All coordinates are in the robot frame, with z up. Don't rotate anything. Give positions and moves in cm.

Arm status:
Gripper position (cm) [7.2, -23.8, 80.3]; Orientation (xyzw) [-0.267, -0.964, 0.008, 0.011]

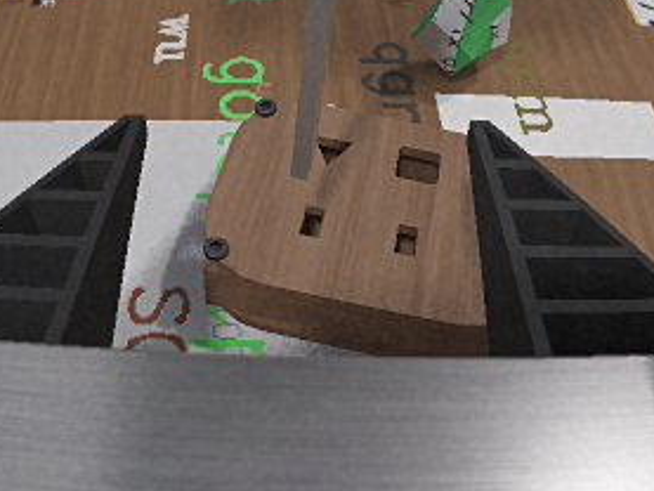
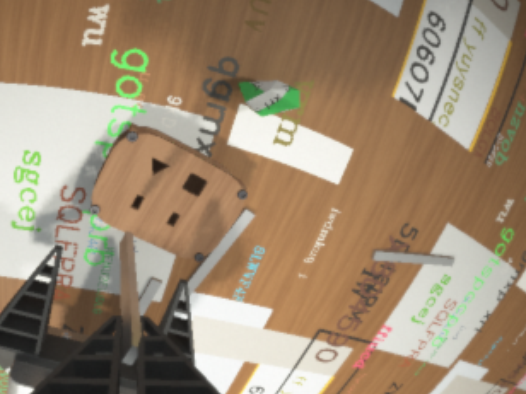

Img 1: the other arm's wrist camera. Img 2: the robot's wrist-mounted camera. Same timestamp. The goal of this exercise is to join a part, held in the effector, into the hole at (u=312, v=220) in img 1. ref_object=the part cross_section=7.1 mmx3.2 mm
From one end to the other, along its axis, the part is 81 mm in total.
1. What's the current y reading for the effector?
-23.8

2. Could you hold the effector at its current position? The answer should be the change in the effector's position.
[0.0, 0.0, 0.0]

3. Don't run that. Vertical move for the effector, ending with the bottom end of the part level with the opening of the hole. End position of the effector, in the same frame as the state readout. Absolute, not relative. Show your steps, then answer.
Now at [7.2, -23.8, 80.3]
Move by [0.0, 0.0, -2.7]
x: 7.2 + 0.0 = 7.2
y: -23.8 + 0.0 = -23.8
z: 80.3 - 2.7 = 77.6
So: [7.2, -23.8, 77.6]
